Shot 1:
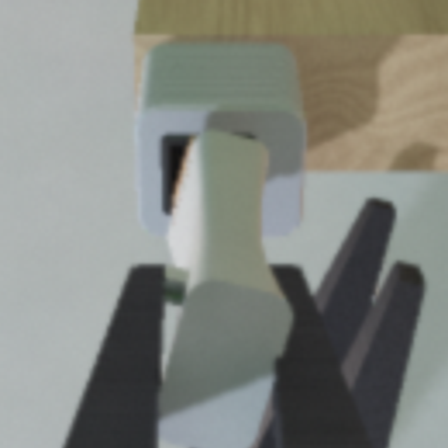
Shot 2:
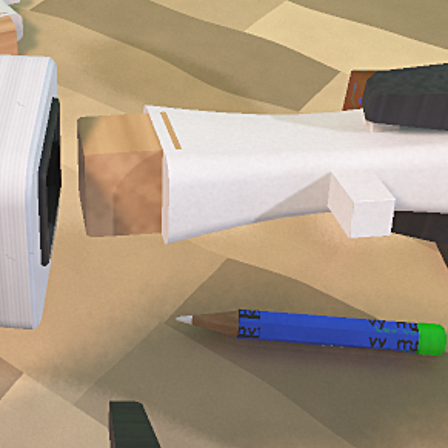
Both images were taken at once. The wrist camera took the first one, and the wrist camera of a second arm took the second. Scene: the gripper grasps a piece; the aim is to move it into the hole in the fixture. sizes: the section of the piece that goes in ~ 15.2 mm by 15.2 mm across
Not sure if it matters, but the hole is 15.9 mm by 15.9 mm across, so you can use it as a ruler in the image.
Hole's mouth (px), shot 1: [208, 177]
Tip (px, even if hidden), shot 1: [217, 173]
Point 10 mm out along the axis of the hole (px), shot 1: [208, 205]
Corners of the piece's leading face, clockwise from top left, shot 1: [193, 134], [259, 150], [241, 211], [176, 196]
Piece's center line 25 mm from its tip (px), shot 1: [218, 227]
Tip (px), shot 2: [81, 176]
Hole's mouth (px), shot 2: [53, 181]
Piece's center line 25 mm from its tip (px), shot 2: [228, 167]
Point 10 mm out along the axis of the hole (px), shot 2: [114, 185]
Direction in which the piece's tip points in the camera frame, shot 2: [-1.00, 0.06, -0.02]
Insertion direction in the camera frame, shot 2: [-0.99, -0.06, 0.12]
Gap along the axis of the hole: 4 mm
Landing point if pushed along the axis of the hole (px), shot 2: [56, 174]
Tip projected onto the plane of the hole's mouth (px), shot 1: [217, 162]
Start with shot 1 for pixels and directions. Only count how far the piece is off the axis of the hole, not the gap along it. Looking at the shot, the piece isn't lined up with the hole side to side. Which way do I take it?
Left
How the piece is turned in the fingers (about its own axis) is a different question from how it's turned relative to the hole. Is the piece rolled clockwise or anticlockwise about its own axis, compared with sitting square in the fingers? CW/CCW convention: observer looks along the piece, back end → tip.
Clockwise
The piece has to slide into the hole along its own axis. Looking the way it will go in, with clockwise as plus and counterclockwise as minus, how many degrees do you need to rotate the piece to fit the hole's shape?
-15°
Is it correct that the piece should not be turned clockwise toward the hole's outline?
Yes
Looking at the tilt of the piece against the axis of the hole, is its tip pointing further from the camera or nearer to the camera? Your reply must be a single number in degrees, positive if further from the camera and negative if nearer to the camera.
11
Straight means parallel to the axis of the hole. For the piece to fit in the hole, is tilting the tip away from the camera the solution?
No
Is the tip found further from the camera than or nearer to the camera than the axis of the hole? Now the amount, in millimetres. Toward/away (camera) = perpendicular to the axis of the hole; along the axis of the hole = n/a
4 mm nearer
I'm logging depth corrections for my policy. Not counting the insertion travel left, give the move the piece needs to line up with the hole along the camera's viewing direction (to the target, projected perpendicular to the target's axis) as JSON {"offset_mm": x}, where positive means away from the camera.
{"offset_mm": 4}
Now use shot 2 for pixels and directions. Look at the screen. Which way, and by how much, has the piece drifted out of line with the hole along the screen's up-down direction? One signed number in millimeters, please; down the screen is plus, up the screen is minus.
-1 mm
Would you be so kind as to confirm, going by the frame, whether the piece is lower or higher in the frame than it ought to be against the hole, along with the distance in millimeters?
Higher, 1 mm
